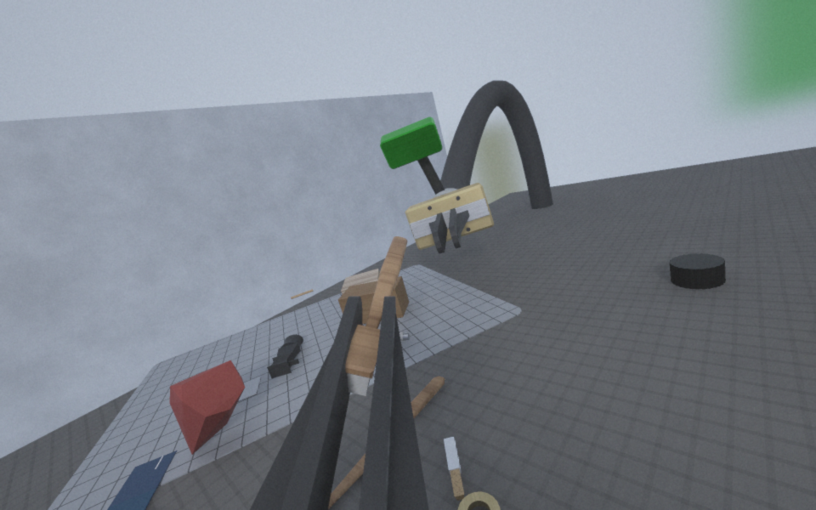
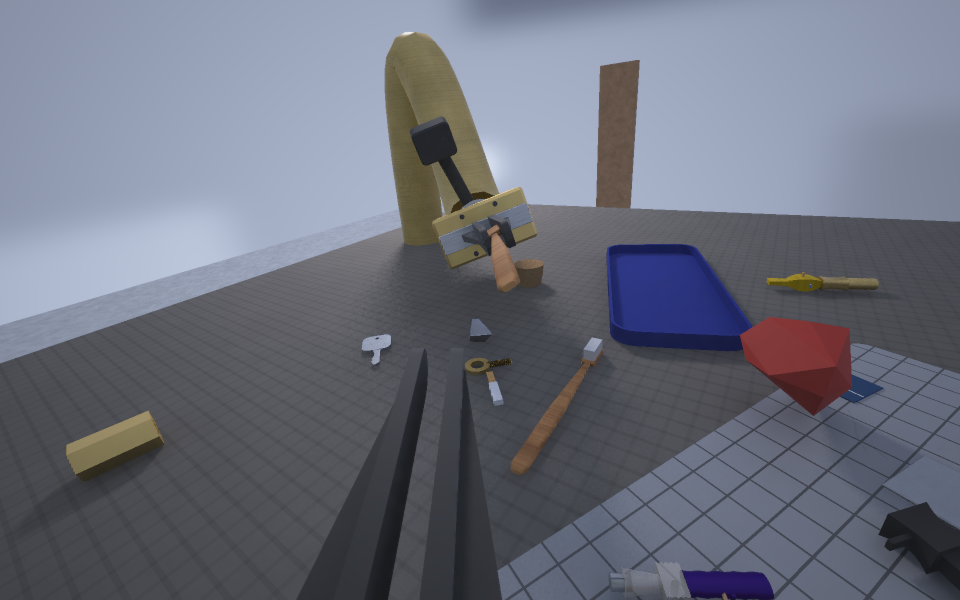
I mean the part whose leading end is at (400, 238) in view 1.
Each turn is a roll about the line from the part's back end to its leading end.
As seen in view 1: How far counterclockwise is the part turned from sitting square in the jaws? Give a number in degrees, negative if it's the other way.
-12

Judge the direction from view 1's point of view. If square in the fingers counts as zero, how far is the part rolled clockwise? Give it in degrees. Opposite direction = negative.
12
